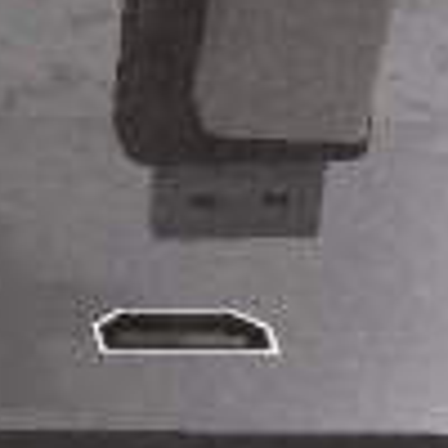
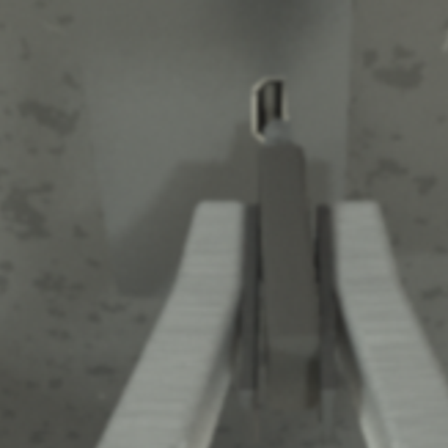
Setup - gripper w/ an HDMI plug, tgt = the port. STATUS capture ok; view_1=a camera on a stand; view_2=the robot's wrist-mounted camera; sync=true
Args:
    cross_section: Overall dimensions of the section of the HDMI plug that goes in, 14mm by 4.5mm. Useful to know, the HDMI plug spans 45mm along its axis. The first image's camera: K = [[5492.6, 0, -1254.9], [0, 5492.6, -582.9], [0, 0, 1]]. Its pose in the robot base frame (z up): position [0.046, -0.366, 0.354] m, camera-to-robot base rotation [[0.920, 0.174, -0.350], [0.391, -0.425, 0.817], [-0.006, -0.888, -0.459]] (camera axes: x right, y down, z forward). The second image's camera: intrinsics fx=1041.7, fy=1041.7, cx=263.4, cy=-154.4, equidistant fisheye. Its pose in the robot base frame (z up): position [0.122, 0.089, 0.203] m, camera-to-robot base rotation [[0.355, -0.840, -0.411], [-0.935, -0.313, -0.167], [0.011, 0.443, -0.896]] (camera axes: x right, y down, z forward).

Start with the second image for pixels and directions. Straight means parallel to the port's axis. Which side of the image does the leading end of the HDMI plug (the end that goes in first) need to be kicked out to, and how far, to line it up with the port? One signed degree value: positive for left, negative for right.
-1.5°

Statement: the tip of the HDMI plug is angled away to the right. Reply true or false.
false

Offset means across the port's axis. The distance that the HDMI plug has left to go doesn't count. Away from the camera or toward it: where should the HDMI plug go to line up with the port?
Away from it

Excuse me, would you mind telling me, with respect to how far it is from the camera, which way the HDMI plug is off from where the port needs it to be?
Too near the camera

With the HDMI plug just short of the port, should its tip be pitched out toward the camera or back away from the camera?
Back away from the camera

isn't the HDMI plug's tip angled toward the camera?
yes

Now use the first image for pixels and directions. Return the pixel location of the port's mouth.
(182, 331)

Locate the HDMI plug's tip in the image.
(230, 224)

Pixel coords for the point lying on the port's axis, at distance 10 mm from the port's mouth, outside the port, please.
(196, 238)

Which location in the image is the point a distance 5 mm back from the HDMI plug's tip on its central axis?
(235, 177)

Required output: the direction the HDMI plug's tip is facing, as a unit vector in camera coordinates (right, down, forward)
[0.05, 0.88, 0.48]

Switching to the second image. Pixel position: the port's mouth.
(269, 111)

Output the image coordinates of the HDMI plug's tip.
(277, 148)

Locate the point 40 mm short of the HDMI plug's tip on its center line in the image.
(291, 343)

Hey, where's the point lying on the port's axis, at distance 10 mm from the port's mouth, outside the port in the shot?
(270, 149)

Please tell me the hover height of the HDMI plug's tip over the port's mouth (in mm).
12.3 mm

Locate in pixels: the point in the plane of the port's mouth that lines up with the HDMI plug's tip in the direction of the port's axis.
(276, 101)

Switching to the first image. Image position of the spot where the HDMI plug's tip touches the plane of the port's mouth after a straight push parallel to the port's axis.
(213, 340)
